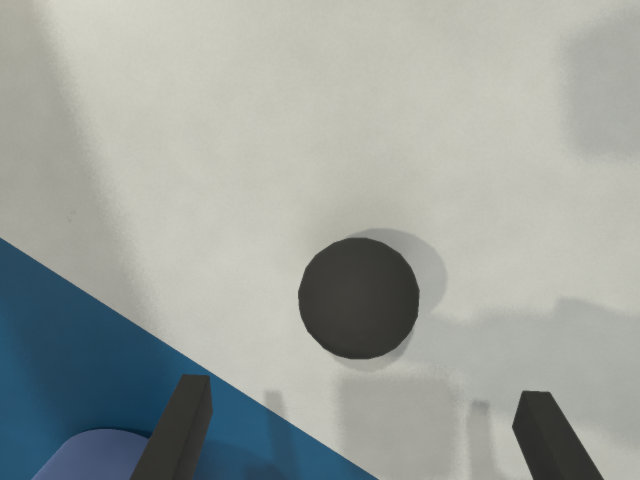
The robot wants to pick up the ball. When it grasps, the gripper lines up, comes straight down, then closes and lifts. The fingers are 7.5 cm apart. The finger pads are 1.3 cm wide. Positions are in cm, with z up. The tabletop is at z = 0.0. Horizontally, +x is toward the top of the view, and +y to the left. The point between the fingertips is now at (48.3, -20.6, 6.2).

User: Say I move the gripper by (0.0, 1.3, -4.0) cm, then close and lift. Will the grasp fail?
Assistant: No
